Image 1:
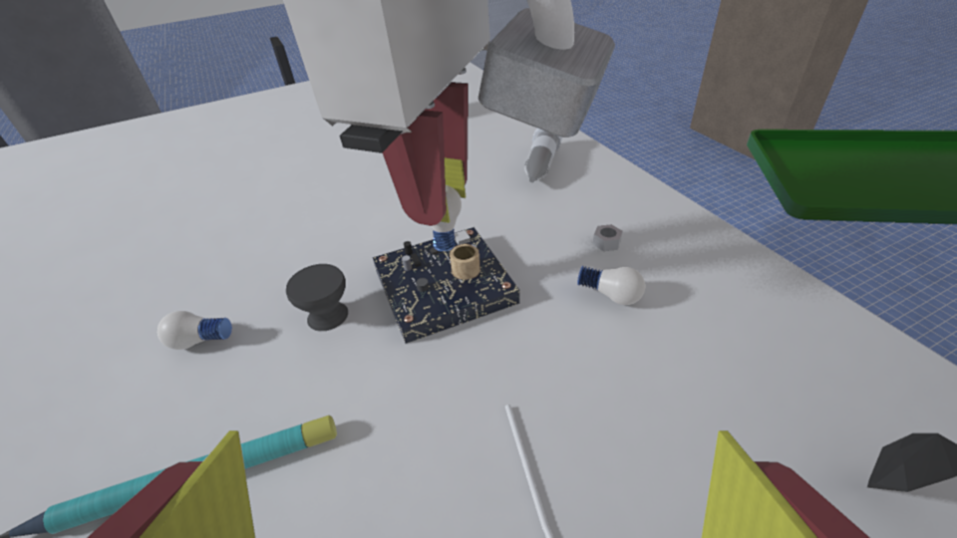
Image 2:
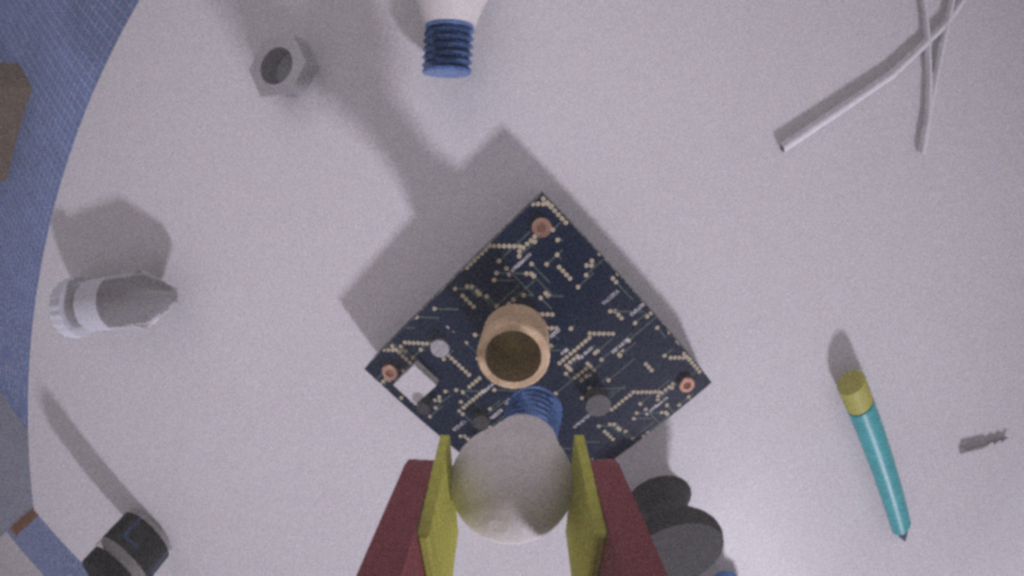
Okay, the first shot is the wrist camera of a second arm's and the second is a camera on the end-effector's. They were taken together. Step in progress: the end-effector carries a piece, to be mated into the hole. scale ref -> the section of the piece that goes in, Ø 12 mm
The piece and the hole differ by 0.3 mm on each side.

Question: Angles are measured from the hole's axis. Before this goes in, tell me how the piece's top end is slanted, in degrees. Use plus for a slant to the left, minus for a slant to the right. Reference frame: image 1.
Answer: -3°

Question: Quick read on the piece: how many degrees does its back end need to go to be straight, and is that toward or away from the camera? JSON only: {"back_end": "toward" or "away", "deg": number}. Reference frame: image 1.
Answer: {"back_end": "toward", "deg": 8}

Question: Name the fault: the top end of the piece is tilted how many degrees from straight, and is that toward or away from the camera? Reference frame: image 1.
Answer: 8 degrees away from the camera

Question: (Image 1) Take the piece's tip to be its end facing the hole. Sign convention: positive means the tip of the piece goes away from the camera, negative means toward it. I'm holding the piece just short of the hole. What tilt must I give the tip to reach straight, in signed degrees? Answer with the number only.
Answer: 8

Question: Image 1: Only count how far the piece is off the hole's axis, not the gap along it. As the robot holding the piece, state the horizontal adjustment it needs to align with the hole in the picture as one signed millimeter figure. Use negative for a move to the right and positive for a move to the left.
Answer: -10.5 mm
